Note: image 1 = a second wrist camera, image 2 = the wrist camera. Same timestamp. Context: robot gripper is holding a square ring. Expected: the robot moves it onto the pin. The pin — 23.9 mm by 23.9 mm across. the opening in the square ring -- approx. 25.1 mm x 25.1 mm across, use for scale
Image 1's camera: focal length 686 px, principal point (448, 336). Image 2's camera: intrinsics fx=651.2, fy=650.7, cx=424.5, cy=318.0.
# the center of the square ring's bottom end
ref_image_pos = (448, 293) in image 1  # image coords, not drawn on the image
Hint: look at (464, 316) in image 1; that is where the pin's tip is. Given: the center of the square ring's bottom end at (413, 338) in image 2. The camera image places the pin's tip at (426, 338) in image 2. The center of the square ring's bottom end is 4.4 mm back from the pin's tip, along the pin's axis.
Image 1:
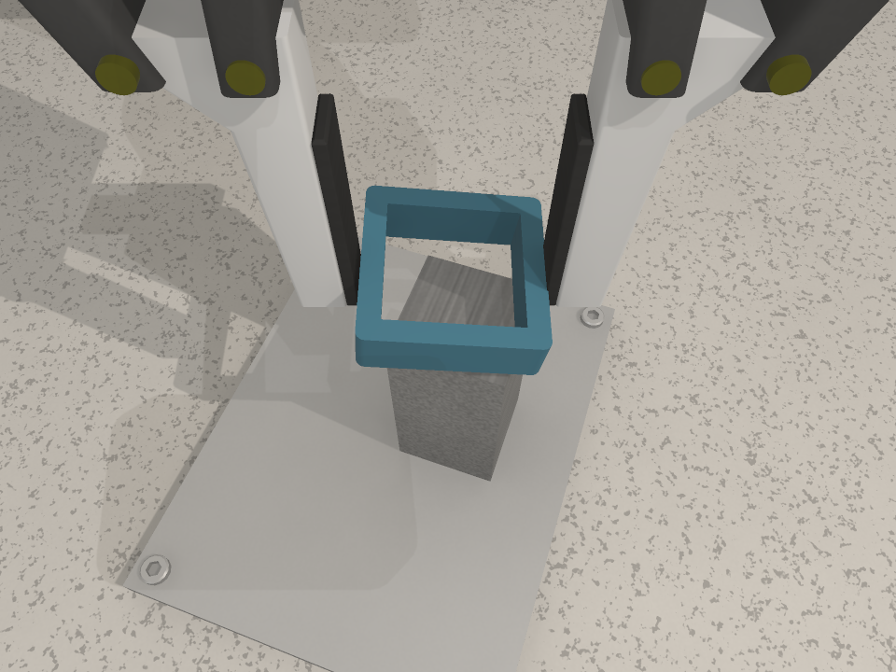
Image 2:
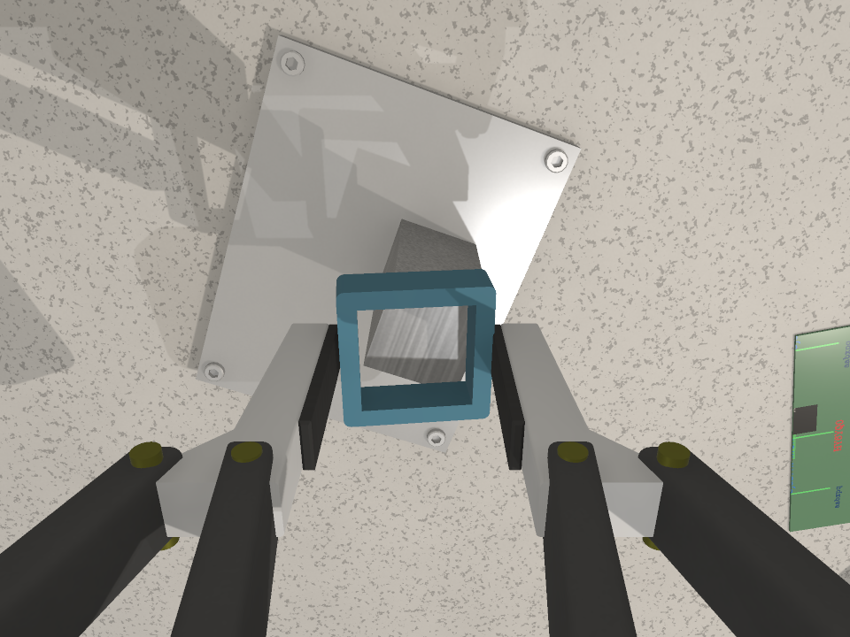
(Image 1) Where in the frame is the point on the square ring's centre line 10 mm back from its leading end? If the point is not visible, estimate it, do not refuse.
(454, 263)

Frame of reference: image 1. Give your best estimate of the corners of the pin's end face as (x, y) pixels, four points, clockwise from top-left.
(428, 255), (539, 286), (504, 386), (384, 348)

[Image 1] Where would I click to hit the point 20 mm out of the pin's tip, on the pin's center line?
(466, 252)

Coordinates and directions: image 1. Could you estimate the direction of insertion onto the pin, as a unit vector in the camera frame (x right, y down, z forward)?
[0.00, 0.53, 0.85]

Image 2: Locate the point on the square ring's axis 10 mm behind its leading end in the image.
(417, 359)

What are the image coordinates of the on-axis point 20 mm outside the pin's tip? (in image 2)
(426, 380)

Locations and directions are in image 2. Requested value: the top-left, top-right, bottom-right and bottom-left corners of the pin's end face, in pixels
(394, 279), (491, 311), (455, 394), (363, 365)

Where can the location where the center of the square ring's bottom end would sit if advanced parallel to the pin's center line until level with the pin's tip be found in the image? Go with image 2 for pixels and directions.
(413, 329)

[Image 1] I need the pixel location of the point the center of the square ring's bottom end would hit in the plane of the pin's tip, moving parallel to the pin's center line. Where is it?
(448, 306)

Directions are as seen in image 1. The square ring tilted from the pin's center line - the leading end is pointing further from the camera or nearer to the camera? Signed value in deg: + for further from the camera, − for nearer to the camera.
2

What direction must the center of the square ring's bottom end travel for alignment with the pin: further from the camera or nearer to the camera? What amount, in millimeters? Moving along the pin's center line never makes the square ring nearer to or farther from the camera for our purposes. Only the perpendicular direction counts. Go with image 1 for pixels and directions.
nearer, 2.3 mm

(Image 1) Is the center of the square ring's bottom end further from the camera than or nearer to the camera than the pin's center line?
further

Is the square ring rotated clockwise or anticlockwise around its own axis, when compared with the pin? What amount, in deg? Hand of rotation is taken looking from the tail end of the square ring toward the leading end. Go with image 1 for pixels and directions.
anticlockwise, 20 deg

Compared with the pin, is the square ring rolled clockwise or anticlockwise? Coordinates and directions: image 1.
anticlockwise

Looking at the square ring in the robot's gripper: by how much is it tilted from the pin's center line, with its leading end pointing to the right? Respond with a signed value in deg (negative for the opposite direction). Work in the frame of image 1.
-6

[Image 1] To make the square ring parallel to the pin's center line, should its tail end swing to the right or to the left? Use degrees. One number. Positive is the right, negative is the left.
-6

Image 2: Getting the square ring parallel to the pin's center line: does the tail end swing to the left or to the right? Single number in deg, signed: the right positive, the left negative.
-6

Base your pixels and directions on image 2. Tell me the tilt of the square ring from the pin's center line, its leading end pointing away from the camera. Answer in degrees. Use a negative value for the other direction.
-2

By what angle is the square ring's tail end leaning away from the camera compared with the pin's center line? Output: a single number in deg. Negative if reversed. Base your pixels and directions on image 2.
2

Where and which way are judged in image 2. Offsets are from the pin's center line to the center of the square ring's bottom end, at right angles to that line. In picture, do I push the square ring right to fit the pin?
Yes
